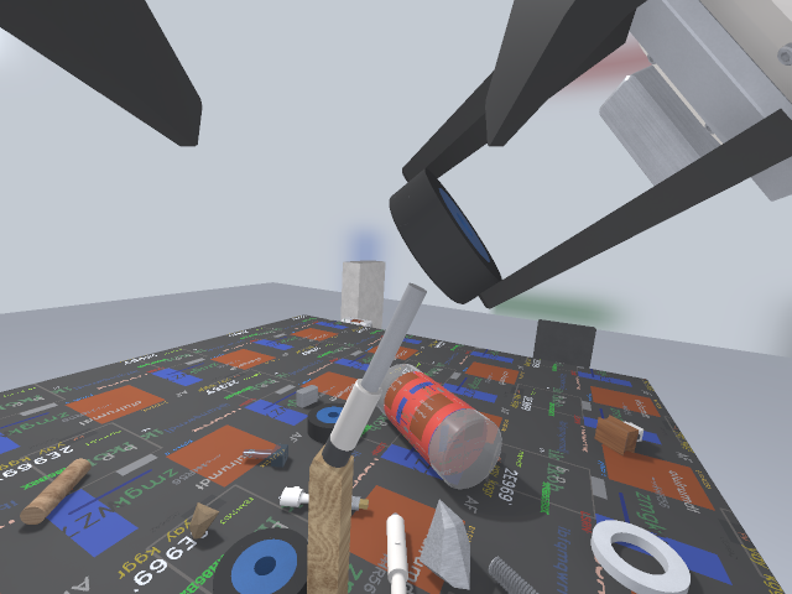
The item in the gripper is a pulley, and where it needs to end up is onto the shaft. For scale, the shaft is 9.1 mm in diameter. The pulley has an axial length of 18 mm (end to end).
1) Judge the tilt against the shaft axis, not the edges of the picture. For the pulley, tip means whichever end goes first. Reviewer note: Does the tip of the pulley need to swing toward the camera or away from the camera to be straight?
The tip needs to swing 9° toward the camera.
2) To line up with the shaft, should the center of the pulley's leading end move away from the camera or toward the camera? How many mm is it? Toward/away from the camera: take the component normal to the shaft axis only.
Unclear from this view: probably between 8.0 mm toward and 5.0 mm away. A closer look or another angle would help.
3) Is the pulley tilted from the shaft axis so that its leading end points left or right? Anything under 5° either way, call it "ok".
Left
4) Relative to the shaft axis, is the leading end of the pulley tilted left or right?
Left
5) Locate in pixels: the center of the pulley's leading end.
[428, 250]
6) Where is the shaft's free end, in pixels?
[417, 287]
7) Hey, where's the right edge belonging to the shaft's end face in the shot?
[427, 292]
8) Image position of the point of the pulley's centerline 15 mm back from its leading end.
[459, 229]
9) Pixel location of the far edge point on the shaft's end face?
[418, 285]
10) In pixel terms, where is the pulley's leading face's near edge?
[416, 262]
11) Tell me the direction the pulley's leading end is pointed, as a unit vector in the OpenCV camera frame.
[-0.77, 0.51, 0.38]
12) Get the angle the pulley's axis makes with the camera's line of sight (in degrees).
78°
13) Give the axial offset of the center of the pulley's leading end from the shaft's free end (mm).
16.9 mm
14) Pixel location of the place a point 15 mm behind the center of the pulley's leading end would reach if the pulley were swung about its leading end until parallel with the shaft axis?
[445, 217]
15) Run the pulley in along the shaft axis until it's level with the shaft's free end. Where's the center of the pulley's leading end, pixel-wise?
[411, 286]
